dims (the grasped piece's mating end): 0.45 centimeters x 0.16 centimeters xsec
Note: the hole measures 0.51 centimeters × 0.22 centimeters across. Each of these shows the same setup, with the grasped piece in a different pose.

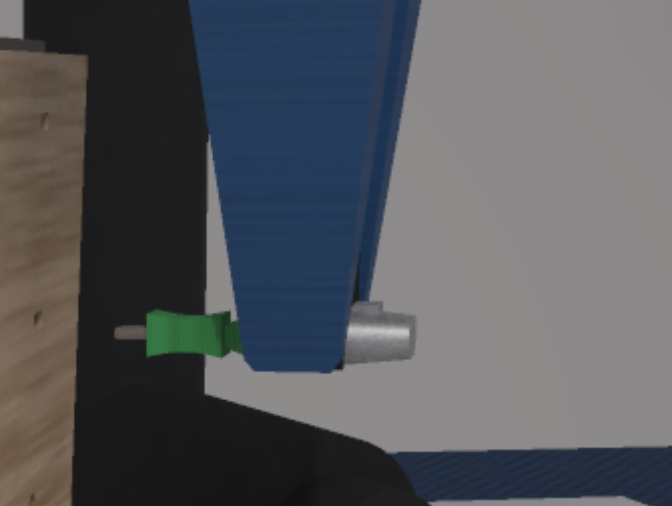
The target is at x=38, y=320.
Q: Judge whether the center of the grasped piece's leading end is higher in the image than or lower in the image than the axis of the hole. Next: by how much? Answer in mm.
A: lower, 1.1 mm
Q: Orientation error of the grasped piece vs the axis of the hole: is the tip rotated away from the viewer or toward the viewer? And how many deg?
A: away, 3°
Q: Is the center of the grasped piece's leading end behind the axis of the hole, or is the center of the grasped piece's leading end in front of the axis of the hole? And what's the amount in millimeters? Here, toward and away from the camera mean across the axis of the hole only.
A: behind, 0.1 mm

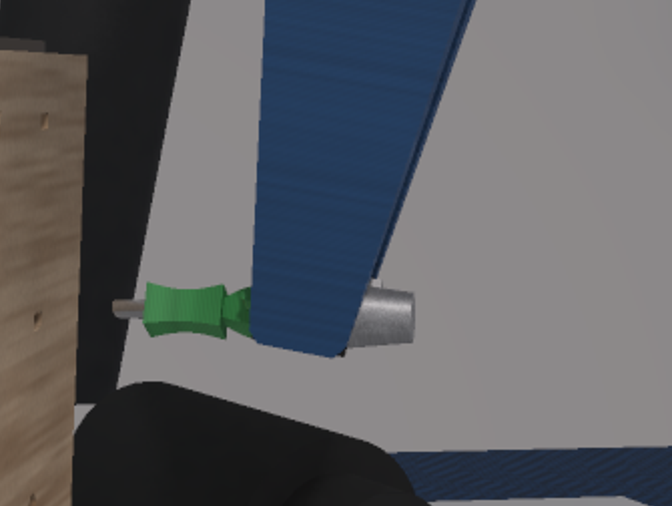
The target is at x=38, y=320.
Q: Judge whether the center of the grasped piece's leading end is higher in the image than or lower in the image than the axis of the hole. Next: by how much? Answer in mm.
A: higher, 2.1 mm
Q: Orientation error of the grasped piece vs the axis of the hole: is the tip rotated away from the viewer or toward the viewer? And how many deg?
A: away, 1°
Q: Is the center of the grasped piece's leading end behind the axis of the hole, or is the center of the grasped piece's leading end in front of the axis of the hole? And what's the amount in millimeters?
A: in front, 2.8 mm

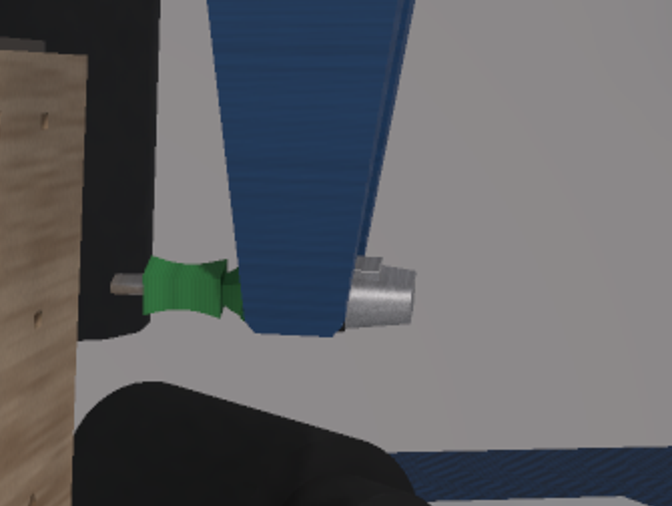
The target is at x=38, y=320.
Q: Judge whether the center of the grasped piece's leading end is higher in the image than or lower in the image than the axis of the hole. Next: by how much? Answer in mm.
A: higher, 5.6 mm
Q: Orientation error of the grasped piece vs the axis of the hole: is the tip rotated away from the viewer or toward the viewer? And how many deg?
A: 0°
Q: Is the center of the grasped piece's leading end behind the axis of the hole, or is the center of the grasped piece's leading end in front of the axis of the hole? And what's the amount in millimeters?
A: in front, 3.7 mm

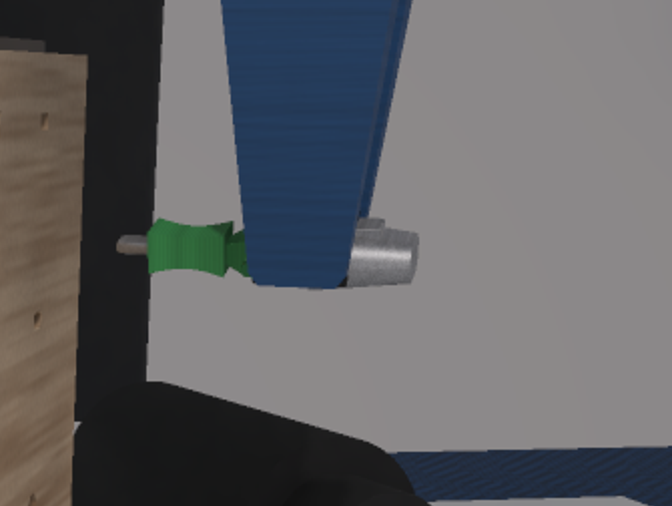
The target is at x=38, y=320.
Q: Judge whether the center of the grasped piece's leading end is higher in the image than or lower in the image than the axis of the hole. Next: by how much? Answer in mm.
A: higher, 11.2 mm
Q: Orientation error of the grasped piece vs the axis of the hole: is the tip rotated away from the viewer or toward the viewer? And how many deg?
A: away, 3°

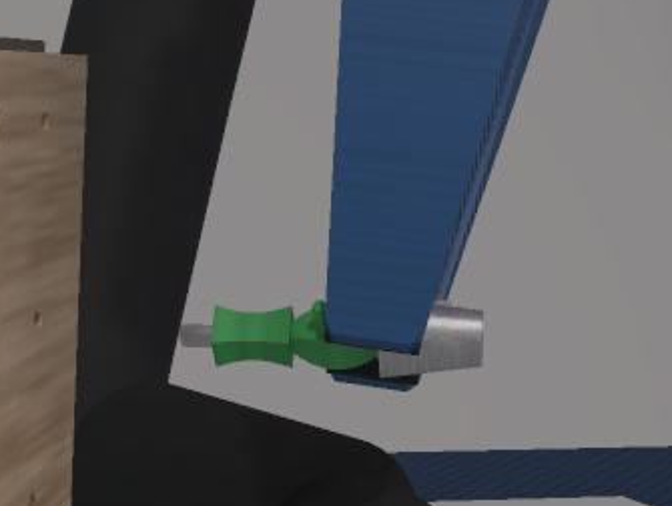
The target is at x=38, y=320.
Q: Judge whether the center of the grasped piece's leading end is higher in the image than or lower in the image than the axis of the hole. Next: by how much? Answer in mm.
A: lower, 1.1 mm
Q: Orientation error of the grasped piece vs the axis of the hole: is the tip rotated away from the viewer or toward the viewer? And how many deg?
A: away, 1°
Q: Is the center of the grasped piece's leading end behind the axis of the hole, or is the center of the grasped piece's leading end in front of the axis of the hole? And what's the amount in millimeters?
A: in front, 0.5 mm

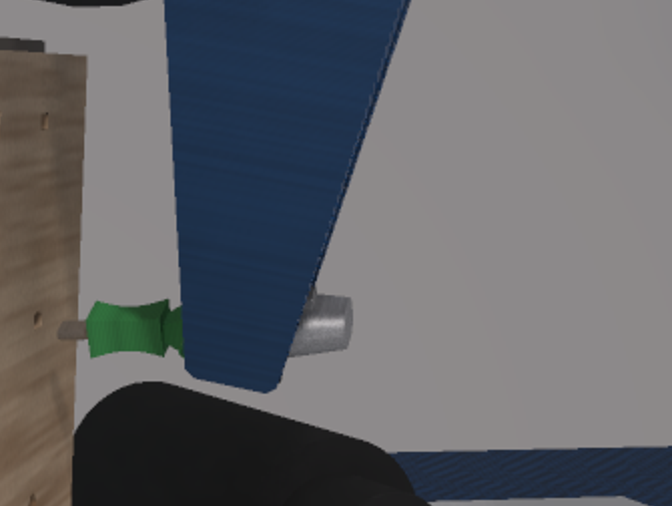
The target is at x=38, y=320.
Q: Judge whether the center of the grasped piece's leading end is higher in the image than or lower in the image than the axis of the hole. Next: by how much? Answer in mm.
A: lower, 1.2 mm
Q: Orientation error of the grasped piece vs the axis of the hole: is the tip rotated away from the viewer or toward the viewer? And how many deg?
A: away, 4°
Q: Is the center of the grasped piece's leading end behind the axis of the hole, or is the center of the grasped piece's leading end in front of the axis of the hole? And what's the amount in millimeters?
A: behind, 1.8 mm

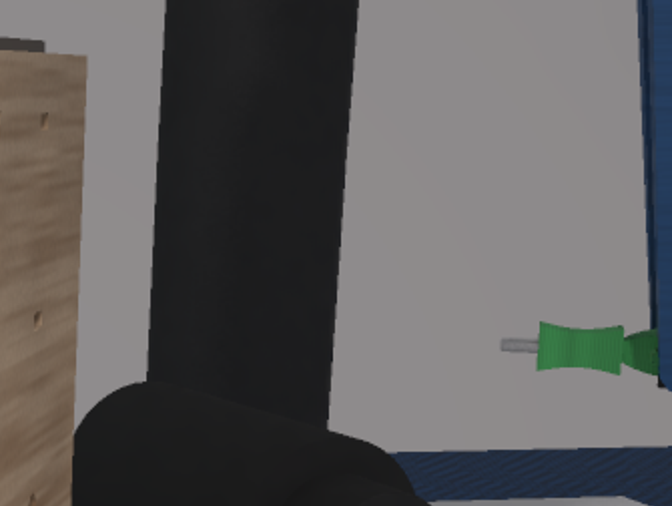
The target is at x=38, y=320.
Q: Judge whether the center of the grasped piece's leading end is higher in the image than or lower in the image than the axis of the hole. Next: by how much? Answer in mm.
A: 0.0 mm
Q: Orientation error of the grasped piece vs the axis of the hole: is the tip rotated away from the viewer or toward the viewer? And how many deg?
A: 0°
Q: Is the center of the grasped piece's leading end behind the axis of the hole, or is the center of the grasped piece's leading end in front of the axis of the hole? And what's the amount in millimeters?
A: 0.0 mm
